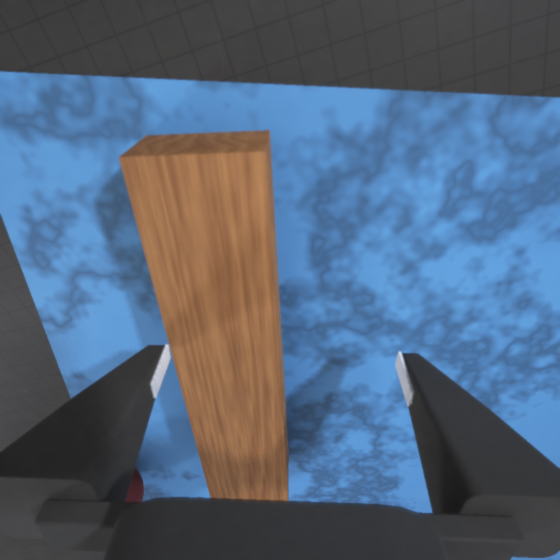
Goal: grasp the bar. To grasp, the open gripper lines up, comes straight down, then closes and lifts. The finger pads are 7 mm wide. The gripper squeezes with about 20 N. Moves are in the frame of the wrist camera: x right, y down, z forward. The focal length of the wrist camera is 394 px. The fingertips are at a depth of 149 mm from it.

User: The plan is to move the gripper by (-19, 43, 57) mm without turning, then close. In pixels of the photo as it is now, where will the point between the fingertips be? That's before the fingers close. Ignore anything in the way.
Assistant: (246, 415)

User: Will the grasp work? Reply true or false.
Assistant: true

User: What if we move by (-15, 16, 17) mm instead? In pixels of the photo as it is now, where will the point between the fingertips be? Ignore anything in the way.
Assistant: (247, 385)
